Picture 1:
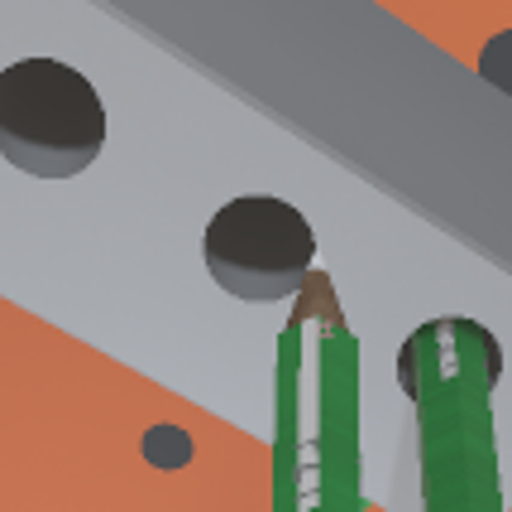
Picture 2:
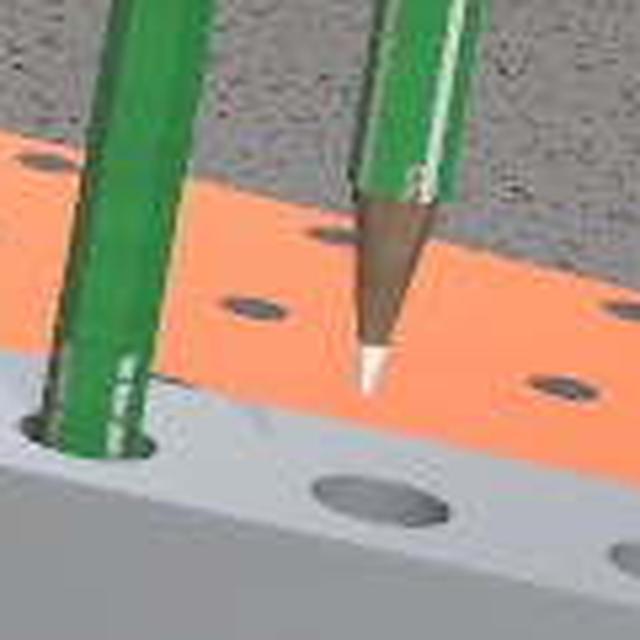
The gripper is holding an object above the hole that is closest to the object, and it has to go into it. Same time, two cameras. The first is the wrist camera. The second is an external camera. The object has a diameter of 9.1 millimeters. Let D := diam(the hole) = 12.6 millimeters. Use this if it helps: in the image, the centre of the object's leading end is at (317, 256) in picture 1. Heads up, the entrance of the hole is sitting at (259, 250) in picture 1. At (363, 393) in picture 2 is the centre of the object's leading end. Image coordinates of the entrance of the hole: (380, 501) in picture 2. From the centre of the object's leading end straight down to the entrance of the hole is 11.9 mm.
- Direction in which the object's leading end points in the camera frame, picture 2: [-0.14, 0.97, 0.19]
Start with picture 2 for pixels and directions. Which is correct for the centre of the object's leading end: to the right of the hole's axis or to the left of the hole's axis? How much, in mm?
3 mm left
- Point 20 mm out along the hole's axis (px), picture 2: (420, 285)
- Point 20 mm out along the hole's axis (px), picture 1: (254, 346)
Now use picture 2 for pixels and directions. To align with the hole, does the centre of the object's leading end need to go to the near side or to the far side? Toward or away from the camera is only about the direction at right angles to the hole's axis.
Far side
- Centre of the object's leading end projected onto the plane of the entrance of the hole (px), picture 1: (317, 201)
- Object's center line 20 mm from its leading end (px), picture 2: (400, 171)
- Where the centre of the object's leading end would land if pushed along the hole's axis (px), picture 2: (340, 522)
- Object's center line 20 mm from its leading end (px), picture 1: (316, 365)
